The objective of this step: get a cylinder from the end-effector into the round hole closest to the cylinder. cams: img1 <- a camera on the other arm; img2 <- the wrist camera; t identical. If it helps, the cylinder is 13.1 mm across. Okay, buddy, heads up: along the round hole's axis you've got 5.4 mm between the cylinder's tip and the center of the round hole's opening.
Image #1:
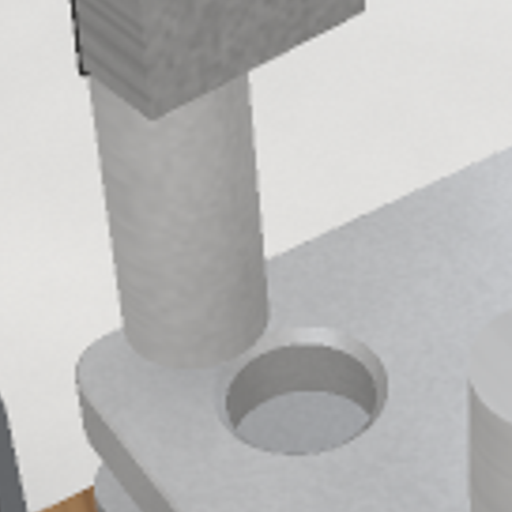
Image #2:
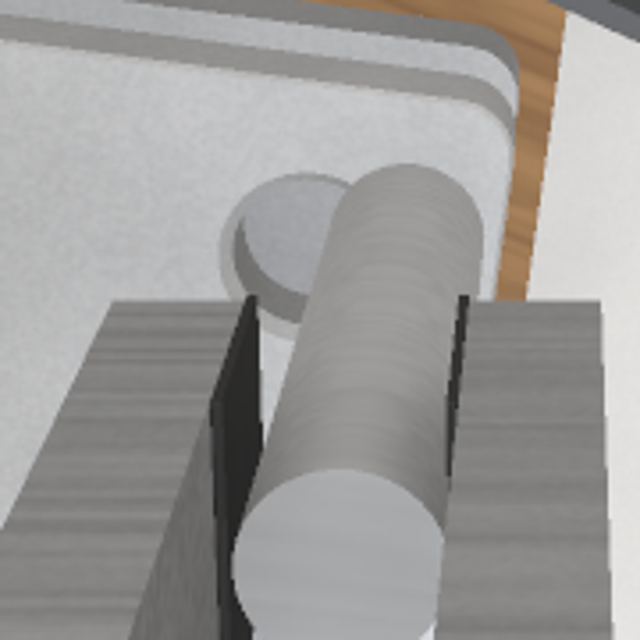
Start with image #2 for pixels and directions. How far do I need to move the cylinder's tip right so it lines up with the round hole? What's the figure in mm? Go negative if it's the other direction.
-7.8
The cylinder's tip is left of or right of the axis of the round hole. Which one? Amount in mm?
7.8 mm right
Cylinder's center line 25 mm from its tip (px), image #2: [380, 374]
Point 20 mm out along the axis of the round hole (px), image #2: [275, 362]
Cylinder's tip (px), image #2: [407, 237]
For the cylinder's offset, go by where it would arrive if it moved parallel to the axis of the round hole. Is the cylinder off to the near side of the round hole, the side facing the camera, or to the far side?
near
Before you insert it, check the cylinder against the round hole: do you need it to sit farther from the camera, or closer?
Farther
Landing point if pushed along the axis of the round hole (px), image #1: [201, 358]
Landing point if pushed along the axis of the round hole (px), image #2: [411, 212]
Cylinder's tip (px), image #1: [196, 316]
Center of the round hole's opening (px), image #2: [308, 258]
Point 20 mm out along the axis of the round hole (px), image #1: [287, 223]
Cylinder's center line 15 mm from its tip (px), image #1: [181, 191]
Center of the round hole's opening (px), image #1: [300, 388]
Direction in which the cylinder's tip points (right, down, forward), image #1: [0.01, 0.79, 0.61]
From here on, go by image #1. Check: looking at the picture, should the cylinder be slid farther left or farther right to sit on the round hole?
Farther right
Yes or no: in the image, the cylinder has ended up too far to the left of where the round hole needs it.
Yes
